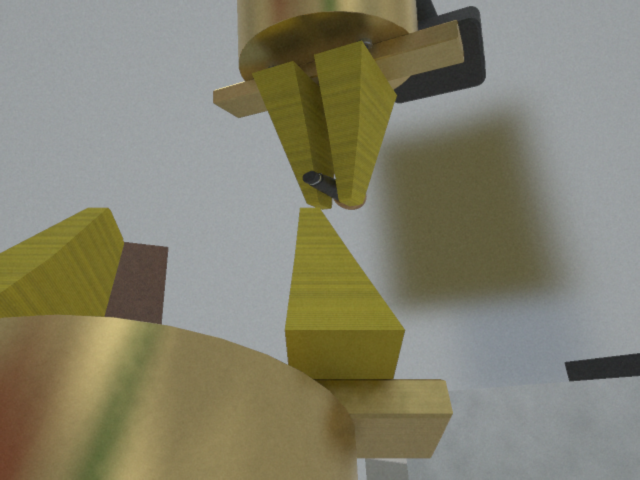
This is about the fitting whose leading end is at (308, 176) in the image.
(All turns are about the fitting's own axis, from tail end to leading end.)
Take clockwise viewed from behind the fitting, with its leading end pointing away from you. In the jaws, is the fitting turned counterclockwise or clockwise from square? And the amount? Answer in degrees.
18° clockwise
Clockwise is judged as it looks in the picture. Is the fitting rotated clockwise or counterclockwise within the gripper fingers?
Counterclockwise
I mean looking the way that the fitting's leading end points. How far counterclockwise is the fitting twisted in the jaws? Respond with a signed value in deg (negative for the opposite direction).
-18
